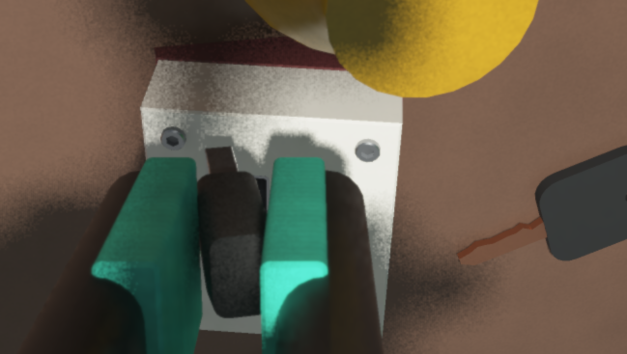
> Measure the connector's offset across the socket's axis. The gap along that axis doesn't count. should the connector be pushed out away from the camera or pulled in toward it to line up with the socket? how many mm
pushed out away from the camera, 14.8 mm
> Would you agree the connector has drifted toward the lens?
Yes
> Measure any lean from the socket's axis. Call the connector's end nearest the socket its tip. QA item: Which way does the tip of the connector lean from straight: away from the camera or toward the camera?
The tip leans 16° away from the camera.
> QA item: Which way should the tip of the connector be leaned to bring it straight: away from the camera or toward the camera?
The tip should be leaned 16° toward the camera.
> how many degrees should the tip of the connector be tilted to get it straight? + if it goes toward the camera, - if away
+16°
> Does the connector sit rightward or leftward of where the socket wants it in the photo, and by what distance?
Leftward, 6.4 mm
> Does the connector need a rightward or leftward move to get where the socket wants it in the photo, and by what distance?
Rightward, 6.4 mm
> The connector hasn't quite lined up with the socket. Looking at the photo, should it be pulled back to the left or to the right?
It should be pulled back to the right.
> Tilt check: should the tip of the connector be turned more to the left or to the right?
right
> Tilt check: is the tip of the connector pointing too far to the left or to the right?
left
